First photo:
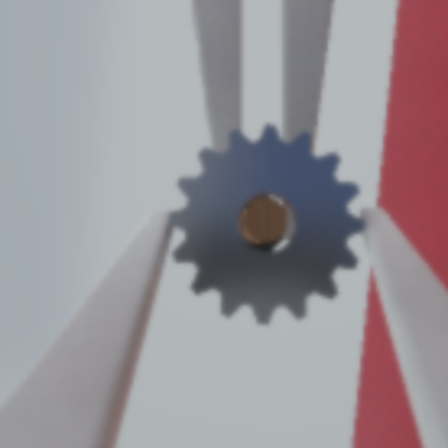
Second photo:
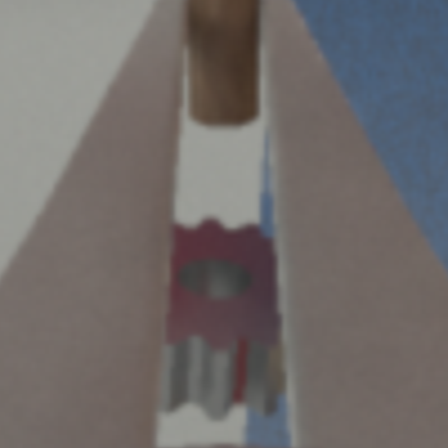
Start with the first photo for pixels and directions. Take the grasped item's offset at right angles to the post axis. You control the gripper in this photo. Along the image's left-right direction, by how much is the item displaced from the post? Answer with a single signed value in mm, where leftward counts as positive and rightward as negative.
+1.1 mm
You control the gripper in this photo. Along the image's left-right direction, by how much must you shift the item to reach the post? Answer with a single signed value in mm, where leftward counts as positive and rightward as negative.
-1.1 mm
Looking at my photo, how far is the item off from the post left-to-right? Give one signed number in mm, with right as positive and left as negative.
-1.1 mm
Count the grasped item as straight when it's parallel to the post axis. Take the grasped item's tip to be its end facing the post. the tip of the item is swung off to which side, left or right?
right
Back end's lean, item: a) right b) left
b
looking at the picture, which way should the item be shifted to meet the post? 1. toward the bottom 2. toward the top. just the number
2
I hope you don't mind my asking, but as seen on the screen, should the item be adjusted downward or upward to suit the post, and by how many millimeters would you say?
Upward, 1.4 mm
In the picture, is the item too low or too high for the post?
It's too low in the picture.
